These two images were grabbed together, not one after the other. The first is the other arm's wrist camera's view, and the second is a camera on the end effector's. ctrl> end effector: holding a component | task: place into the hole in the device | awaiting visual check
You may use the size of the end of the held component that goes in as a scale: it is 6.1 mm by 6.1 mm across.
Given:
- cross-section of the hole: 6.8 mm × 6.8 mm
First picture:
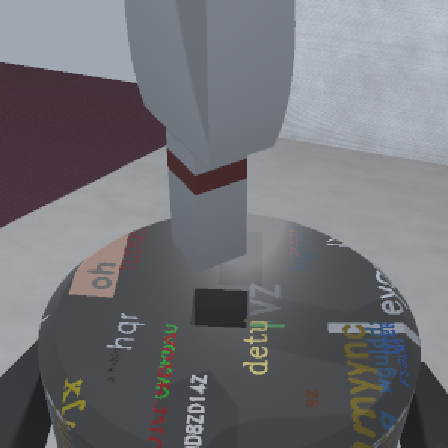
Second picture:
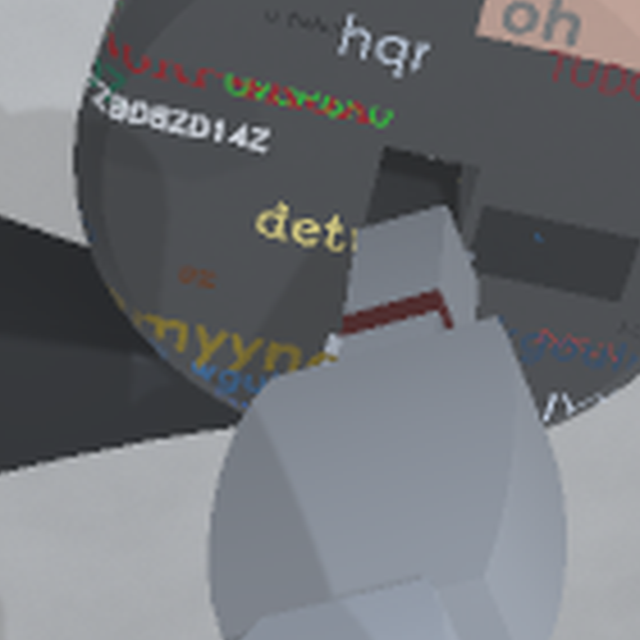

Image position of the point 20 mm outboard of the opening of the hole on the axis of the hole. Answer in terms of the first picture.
(223, 168)

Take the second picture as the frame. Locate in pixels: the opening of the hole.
(421, 197)

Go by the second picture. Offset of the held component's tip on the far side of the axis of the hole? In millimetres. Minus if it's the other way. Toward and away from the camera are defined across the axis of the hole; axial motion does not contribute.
-1

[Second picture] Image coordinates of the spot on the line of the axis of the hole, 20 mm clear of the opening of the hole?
(408, 368)

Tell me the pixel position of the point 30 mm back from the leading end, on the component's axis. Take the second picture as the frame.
(388, 543)

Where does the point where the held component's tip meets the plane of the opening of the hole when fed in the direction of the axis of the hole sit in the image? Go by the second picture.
(423, 180)

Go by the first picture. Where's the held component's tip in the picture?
(209, 249)

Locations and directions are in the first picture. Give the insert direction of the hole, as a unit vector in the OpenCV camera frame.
[-0.02, 0.89, 0.45]

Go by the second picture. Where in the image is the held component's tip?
(417, 253)

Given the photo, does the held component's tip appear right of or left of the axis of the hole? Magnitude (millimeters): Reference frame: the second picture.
0 mm

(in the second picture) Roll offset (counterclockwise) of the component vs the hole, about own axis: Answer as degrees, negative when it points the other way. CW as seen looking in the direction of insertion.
33

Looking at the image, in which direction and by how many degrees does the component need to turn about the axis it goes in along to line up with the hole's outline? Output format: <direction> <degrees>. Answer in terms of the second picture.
clockwise 33

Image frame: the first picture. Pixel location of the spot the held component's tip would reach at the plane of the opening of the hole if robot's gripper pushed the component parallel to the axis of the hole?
(208, 308)

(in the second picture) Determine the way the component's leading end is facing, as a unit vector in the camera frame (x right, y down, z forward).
[0.09, -0.45, 0.89]

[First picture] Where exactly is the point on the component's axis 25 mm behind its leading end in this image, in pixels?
(204, 45)

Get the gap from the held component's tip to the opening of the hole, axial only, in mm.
9 mm

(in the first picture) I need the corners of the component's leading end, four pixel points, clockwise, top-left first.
(172, 243), (218, 226), (246, 255), (198, 273)

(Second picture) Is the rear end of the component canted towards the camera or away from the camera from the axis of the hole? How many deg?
towards, 2 degrees

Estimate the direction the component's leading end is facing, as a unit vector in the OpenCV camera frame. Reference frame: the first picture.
[0.01, 0.89, 0.47]

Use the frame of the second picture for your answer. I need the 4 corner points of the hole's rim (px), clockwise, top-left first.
(384, 146), (480, 167), (457, 247), (363, 227)

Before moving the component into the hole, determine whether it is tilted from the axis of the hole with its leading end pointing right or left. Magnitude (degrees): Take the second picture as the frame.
right, 1 degree

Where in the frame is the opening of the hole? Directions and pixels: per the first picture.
(220, 307)
